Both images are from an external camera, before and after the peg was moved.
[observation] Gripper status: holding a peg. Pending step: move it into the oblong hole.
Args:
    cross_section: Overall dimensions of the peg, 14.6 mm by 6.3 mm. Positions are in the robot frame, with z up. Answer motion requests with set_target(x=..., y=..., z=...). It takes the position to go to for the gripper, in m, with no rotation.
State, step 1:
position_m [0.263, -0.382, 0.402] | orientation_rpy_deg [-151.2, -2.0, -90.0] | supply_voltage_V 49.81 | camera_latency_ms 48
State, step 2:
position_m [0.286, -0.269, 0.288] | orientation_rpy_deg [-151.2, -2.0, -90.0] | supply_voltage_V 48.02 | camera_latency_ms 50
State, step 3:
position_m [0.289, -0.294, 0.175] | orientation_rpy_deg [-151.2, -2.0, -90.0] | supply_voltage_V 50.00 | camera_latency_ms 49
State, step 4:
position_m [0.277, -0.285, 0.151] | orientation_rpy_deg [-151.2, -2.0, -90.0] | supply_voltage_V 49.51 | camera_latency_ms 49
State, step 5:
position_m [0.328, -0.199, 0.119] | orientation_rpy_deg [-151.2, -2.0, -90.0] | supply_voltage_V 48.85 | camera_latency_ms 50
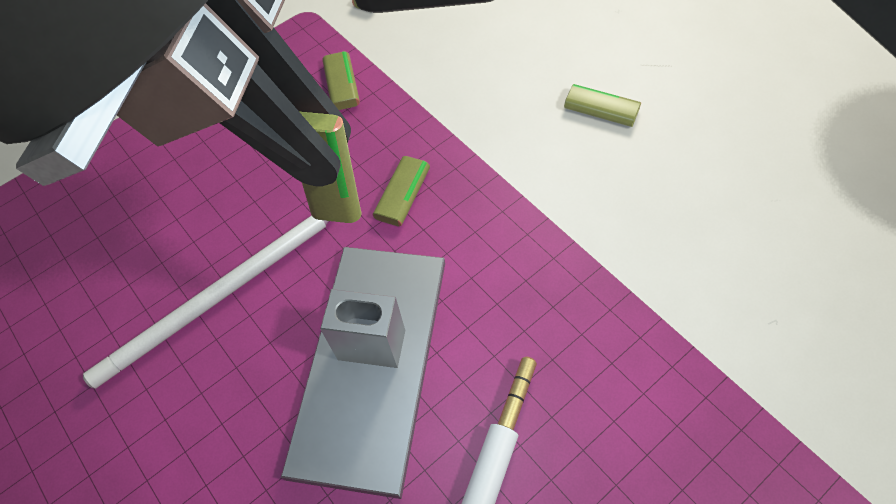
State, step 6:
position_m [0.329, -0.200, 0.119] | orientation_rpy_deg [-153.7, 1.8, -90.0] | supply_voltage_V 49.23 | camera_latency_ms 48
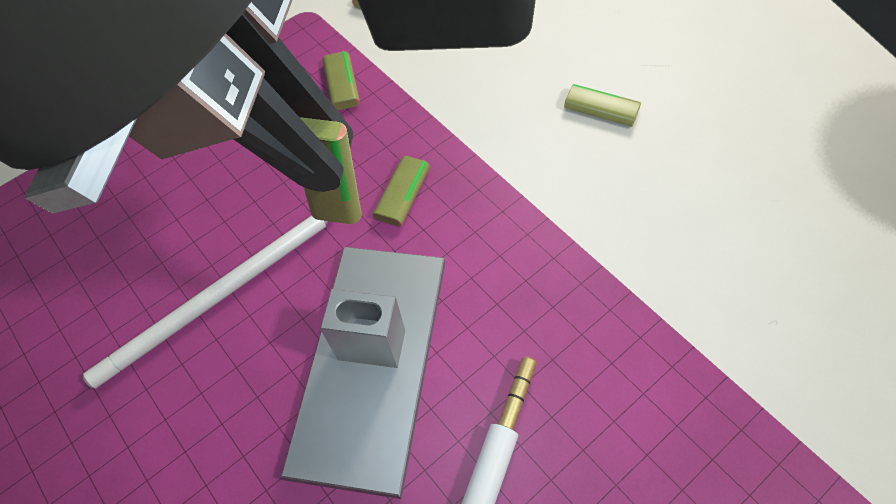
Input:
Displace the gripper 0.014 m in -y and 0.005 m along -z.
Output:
set_target(x=0.329, y=-0.214, z=0.114)

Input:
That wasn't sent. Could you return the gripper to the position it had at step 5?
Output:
set_target(x=0.328, y=-0.199, z=0.119)
